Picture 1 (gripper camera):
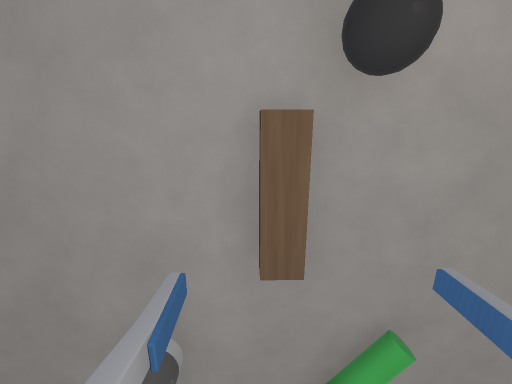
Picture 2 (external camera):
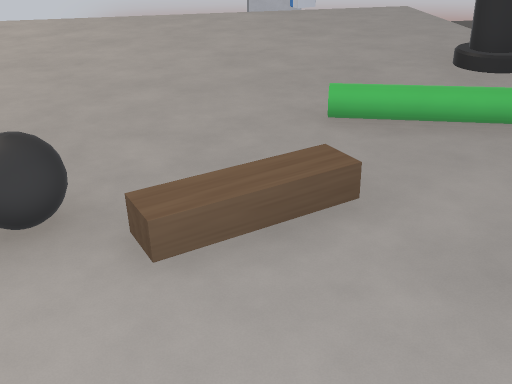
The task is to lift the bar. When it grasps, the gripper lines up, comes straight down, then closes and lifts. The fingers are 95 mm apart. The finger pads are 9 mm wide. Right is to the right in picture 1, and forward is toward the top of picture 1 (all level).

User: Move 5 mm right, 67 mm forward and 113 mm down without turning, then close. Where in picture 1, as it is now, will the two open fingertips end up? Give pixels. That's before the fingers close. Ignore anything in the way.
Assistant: (223, 112) and (347, 113)

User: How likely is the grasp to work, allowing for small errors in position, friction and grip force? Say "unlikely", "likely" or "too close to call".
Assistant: likely

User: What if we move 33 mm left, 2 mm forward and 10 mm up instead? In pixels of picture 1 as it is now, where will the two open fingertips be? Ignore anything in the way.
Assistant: (79, 297) and (362, 292)
